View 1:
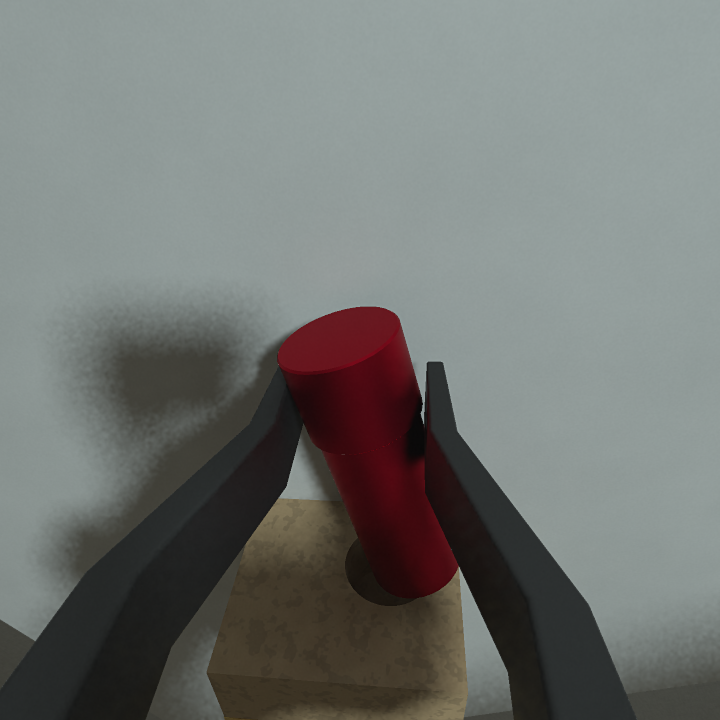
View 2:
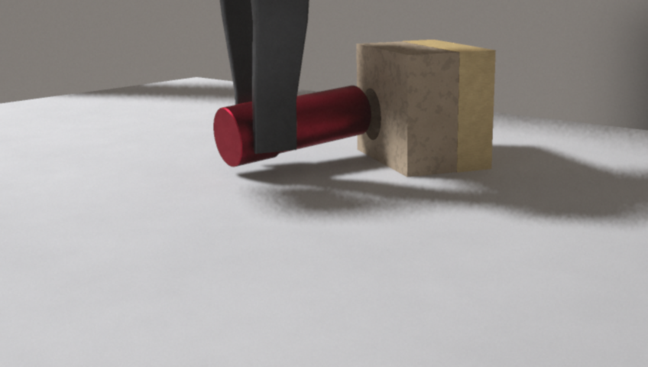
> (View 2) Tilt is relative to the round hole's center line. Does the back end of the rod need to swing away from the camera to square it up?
Yes
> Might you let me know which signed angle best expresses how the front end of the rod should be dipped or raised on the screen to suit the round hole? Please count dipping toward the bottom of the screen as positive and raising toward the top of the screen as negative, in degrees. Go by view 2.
+6.4°
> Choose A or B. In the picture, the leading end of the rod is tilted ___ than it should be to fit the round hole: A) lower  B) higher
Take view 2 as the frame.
B
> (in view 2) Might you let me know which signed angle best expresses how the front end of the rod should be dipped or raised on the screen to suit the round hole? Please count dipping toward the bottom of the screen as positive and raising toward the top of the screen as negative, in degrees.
+6.4°
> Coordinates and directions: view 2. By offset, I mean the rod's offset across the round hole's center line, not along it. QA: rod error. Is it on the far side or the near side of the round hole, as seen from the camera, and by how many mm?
Far side, 7.9 mm
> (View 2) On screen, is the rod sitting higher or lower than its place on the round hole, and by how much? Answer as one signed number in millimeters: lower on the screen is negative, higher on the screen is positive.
+2.9 mm
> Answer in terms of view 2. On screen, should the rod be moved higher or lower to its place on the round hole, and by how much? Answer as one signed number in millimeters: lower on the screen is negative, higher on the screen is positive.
-2.9 mm
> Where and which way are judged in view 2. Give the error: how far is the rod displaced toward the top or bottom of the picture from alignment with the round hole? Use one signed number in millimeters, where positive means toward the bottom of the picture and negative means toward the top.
-2.9 mm
